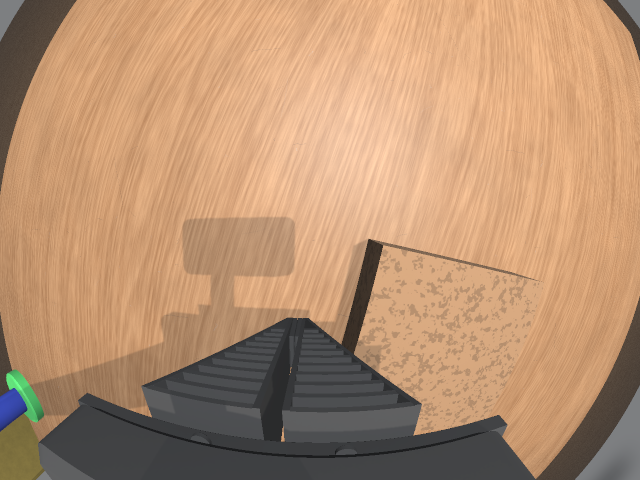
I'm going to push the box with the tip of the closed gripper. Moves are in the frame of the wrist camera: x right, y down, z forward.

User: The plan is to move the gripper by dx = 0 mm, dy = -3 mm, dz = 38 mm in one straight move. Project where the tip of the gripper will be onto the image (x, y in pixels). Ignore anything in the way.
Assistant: [301, 308]

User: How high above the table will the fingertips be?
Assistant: -15 mm

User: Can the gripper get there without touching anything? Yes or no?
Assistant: No
